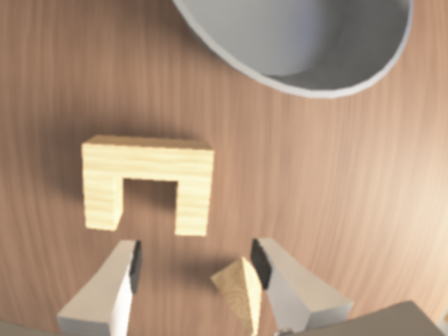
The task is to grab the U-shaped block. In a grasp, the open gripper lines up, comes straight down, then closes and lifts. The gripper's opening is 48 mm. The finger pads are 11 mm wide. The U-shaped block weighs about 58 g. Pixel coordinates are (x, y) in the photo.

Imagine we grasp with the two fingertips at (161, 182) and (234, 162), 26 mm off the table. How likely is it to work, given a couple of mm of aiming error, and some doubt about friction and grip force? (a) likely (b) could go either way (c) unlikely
b
